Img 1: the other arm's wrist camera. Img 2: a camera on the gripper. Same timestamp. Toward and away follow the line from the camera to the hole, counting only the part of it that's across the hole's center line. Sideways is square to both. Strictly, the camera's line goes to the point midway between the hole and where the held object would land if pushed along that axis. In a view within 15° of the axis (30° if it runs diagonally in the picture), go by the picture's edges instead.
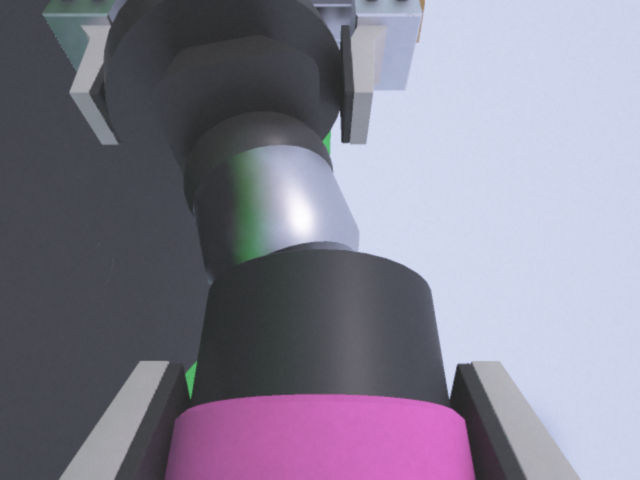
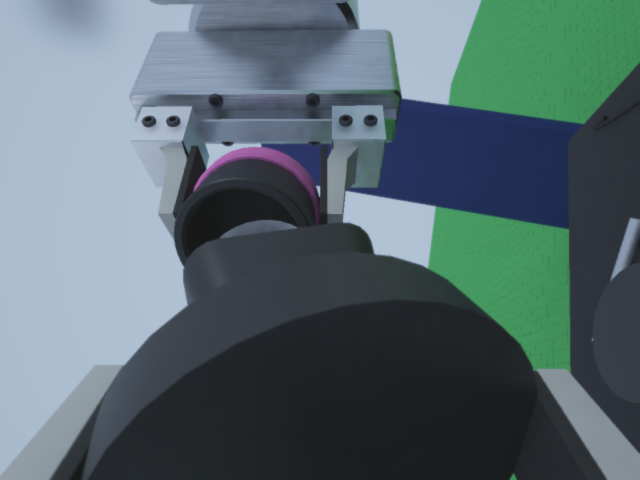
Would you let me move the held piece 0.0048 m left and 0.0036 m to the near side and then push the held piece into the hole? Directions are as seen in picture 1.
Not yet. That move goes the wrong way. Tilt the held piece's tail end 18 degrees right, pivoting on its tip. Move the held piece 0.0048 m right and 0.0036 m to the near side. Then guide it straight in.

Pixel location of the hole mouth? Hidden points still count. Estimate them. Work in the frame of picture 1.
(320, 303)

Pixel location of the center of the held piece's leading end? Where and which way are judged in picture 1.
(293, 281)

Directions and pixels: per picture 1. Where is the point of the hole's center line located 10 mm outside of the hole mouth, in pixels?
(320, 252)

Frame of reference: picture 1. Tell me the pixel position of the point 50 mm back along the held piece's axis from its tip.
(236, 109)

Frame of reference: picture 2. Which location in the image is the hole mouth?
(243, 245)

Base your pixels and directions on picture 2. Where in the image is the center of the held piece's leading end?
(259, 268)

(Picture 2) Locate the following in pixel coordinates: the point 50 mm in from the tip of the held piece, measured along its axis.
(316, 430)

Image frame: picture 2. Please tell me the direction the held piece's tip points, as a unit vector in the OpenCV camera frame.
[-0.30, -0.41, 0.86]

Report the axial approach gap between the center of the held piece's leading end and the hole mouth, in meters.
0.0059 m

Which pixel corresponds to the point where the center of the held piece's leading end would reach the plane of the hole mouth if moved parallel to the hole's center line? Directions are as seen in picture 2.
(263, 257)

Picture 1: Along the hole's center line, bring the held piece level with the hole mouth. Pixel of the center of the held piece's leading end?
(292, 310)

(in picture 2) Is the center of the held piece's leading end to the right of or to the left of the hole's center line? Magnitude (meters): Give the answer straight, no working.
Right, 0.0059 m

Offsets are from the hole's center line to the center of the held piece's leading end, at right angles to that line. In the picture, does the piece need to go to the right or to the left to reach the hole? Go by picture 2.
It needs to go to the left.

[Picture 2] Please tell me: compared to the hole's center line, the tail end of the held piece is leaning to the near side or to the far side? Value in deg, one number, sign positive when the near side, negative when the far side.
8
